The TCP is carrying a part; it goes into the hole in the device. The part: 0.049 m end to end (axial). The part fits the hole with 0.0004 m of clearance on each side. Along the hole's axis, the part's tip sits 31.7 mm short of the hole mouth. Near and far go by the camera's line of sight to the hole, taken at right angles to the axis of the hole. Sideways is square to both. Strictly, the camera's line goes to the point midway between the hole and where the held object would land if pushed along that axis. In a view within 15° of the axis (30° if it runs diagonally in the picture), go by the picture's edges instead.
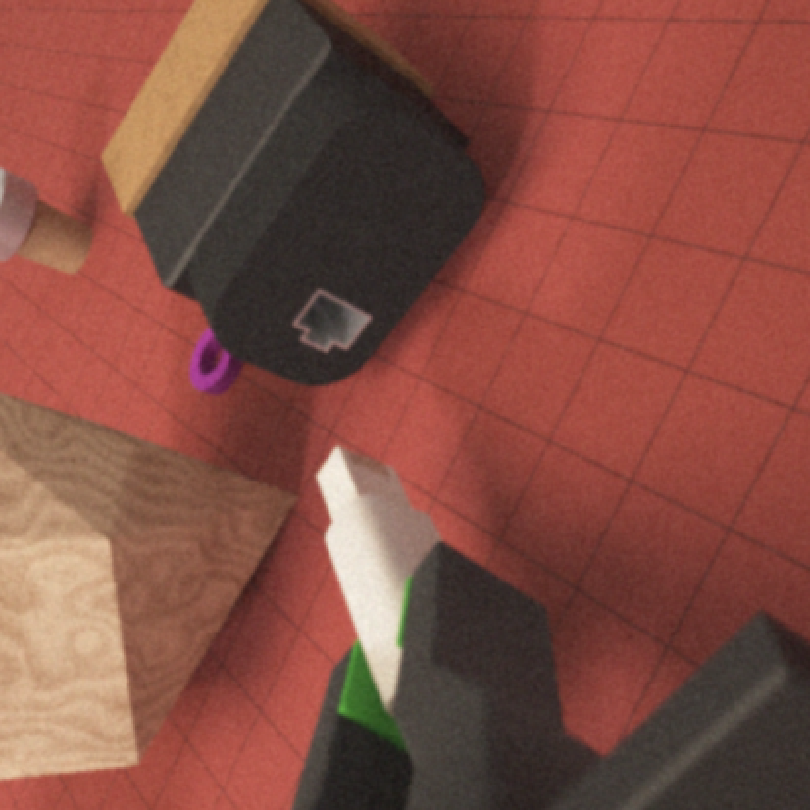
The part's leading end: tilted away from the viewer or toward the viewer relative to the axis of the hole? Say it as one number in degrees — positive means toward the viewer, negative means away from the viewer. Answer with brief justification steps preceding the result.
If it were straight, the part would be seen about 47° from end-on
It's seen about 41° from end-on
Its rear end leans 47 - 41 = 6° toward the viewer, so its leading end points away from the viewer
Answer: -6

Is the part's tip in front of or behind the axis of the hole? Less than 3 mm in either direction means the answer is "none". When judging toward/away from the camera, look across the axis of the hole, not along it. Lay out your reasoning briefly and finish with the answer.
Leading end at (355, 470), hole at (333, 320)
Gap along the axis ≈ 31.7 mm
Pushed straight in, it lands at (298, 361)
Its miss has a component of 19.4 px away from the viewer
Scale that way ≈ 4.15 px/mm
Offset = 19.4 / 4.15 = 4.7 mm
Answer: Behind

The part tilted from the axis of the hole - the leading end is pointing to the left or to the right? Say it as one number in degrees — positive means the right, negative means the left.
+3

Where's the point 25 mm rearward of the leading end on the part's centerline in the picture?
(397, 572)

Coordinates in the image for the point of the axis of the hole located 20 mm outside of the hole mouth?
(370, 384)

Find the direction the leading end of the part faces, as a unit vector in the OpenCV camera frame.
[-0.28, -0.61, 0.74]

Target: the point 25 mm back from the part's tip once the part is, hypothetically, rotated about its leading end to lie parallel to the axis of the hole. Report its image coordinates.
(411, 577)
